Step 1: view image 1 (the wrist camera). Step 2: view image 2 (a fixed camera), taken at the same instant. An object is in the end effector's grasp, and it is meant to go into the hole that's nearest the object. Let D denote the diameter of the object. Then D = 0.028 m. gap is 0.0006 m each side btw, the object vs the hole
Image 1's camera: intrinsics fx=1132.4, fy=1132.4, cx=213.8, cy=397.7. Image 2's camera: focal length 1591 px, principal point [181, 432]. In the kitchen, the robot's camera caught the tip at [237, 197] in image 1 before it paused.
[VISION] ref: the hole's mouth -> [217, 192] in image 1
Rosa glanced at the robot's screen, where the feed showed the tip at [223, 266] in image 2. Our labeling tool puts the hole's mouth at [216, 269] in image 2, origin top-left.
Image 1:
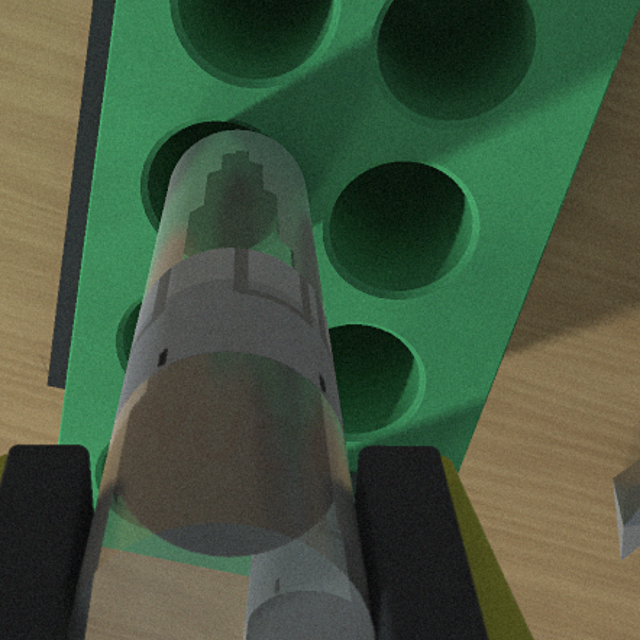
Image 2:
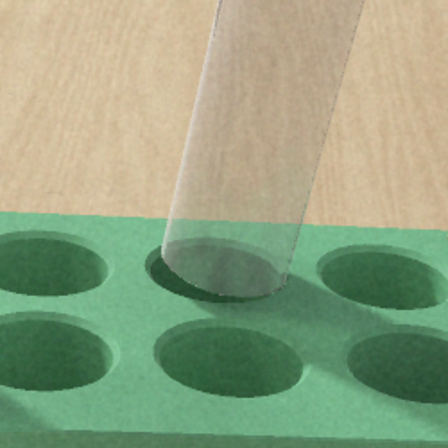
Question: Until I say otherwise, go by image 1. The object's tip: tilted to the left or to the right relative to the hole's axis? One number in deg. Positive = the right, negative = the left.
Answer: -3
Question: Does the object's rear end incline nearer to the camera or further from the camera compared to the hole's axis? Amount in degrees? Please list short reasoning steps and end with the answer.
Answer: Tip at [237, 197]
50 mm back along its center line: [233, 288]
If it were straight, that would be at [212, 320]
The difference has a component of 34.5 px nearer to the camera
At about 5.34 px/mm, that's 34.5 / 5.34 = 6.5 mm
Its rear end leans asin(6.5 / 50) = 7° that way, so its tip points further from the camera
=> nearer, 7°
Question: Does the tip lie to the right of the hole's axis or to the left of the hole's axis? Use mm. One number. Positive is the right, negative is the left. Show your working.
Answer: Tip at [237, 197], hole at [217, 192]
Gap along the axis ≈ 2.8 mm
Pushed straight in, it lands at [238, 192]
Its miss has a component of 20.4 px to the right
Scale that way ≈ 4.9 px/mm
Offset = 20.4 / 4.9 = 4.2 mm
=> +4.2
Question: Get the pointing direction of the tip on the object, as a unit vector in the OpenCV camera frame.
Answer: [0.03, -0.45, 0.89]
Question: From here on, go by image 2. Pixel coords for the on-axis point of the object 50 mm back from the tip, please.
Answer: [278, 51]
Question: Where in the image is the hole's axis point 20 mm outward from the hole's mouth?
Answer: [224, 185]
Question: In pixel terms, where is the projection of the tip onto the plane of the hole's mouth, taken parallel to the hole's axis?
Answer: [222, 277]
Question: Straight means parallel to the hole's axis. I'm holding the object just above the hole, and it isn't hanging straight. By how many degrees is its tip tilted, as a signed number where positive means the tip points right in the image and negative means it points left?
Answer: -8°
